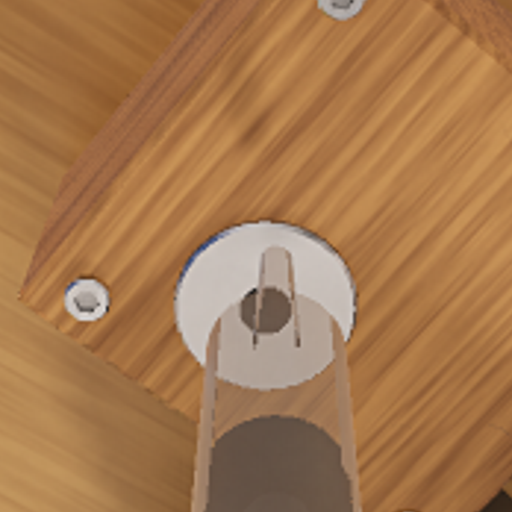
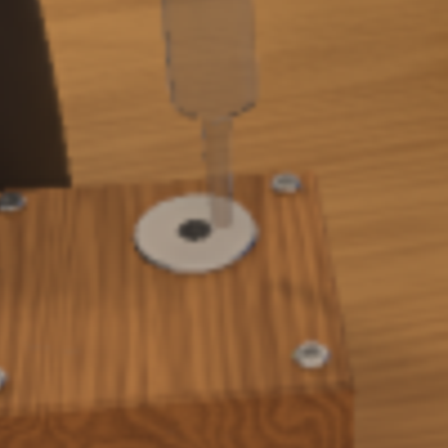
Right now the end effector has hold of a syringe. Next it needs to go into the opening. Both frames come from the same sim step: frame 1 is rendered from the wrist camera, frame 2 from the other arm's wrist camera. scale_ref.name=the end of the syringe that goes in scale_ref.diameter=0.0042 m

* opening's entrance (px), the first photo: (265, 310)
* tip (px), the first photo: (276, 261)
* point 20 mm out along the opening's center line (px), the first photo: (264, 394)
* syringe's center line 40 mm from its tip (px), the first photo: (276, 453)
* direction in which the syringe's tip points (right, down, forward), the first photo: [0.00, -0.42, 0.91]
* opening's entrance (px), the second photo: (194, 230)
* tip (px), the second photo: (222, 222)
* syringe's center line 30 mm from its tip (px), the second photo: (210, 45)
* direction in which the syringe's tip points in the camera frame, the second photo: [0.02, 0.77, 0.64]
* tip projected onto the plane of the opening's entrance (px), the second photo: (224, 255)
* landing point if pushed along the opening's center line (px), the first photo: (276, 238)

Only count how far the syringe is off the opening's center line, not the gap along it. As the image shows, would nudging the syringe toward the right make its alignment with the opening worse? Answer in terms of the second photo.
Yes

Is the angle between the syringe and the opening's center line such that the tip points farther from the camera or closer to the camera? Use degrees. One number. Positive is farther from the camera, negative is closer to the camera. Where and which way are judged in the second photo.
0

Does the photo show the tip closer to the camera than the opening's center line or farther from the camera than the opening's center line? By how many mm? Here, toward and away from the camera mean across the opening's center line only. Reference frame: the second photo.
closer, 7.0 mm

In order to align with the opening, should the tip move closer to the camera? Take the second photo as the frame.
no

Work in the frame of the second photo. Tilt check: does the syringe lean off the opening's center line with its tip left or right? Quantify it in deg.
0°
